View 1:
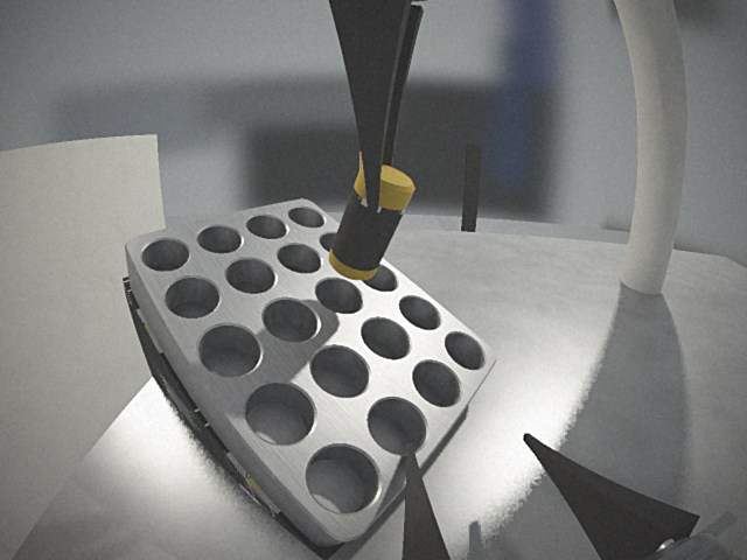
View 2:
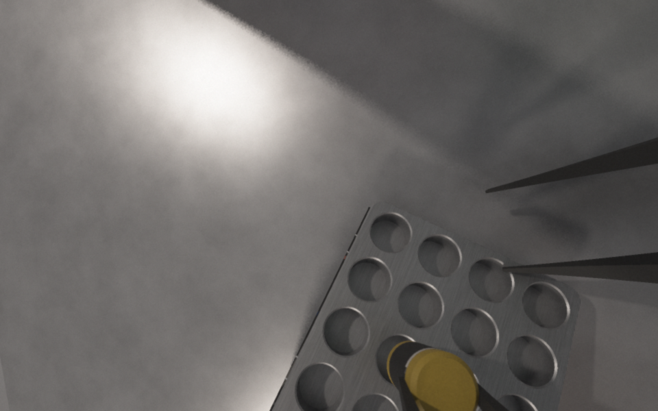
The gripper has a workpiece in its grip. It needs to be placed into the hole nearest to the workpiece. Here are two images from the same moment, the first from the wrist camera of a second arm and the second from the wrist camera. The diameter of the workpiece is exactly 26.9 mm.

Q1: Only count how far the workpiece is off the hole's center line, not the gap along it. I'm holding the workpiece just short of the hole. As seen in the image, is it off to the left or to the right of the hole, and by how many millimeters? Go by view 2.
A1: To the right, 1.0 mm
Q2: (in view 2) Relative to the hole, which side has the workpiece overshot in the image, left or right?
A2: Right
